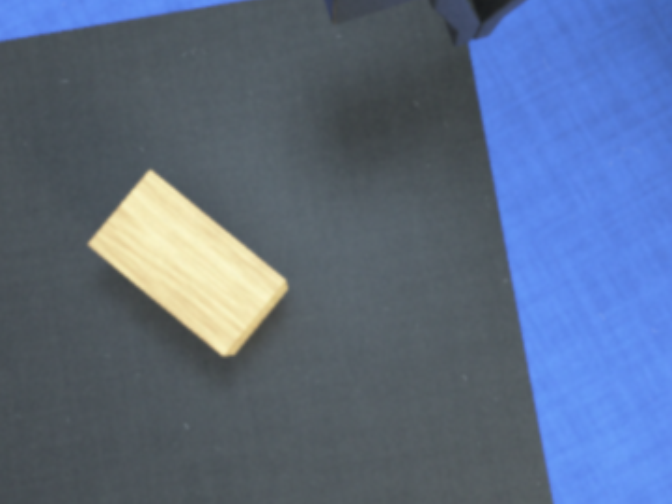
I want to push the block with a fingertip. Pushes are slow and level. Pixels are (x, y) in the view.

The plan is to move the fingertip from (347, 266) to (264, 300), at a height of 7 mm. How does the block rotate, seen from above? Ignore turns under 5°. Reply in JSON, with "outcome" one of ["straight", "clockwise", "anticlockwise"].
{"outcome": "clockwise"}
